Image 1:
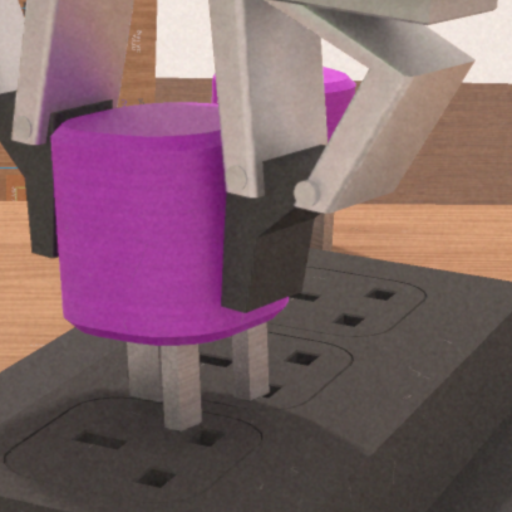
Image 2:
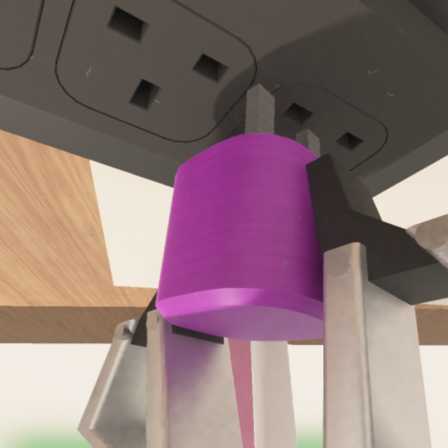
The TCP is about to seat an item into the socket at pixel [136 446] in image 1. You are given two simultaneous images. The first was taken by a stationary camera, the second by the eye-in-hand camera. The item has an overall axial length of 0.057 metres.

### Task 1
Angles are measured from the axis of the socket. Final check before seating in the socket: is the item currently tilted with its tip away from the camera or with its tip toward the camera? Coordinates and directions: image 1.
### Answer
It is tilted with its tip 4° toward the camera.
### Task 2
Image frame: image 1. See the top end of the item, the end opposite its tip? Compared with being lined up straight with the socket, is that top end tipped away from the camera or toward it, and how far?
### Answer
Away from the camera, 4 degrees.
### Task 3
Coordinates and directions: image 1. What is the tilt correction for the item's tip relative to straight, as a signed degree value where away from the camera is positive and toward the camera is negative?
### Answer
+4°
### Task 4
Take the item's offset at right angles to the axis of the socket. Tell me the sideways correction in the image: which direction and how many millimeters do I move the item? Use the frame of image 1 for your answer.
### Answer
Left, 8.5 mm
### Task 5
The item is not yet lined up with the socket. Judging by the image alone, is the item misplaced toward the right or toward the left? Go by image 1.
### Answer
Toward the right
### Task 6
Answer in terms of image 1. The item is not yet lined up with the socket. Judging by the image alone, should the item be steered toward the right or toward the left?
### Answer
Toward the left
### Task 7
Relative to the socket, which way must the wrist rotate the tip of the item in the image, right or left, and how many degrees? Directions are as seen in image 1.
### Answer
Left, 4 degrees
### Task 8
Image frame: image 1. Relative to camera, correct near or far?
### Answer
Near
